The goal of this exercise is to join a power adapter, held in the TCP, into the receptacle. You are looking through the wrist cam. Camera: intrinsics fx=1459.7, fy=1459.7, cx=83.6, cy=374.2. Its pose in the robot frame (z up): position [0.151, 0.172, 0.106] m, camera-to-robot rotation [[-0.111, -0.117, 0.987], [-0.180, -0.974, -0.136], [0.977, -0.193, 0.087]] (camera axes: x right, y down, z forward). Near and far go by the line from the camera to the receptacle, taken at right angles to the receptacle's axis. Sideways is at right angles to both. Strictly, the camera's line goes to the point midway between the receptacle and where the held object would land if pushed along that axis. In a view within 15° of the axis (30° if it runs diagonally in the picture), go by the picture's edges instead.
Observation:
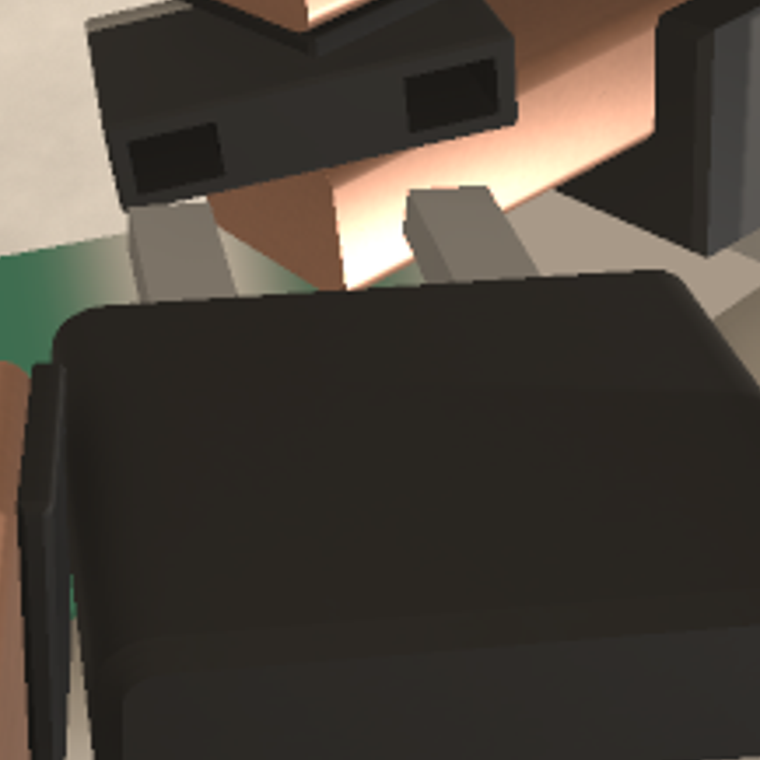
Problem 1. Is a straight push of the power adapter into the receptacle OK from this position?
No. Tilt the power adapter's back end 4° towards the camera, pivoting on its tip. Roll it 11° counterclockwise, as seen from its back end. Shift the power adapter 3.1 mm right and 4.9 mm towards the camera. Then slide it straight in.
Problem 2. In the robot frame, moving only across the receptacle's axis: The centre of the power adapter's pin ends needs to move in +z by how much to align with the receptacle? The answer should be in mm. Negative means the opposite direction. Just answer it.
1.4
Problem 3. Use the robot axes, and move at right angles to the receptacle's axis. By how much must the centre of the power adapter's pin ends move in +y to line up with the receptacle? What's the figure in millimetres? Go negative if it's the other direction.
4.9
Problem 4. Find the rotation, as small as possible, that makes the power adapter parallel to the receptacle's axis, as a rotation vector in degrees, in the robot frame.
[1, -1, -4]
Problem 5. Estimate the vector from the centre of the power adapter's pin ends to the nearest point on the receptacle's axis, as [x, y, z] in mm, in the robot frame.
[-2.7, 4.9, 1.4]
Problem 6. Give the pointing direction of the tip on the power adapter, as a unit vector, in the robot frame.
[0.85, 0.51, 0.10]
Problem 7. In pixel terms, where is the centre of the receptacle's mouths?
[313, 127]
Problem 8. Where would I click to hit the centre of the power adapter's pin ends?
[305, 214]
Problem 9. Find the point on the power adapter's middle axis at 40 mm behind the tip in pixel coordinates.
[453, 583]
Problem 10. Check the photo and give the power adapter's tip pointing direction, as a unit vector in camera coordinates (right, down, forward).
[-0.09, -0.62, 0.78]
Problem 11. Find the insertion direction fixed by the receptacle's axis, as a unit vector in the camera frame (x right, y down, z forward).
[-0.06, -0.57, 0.82]
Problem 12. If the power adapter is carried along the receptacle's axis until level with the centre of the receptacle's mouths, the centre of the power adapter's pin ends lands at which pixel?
[297, 193]
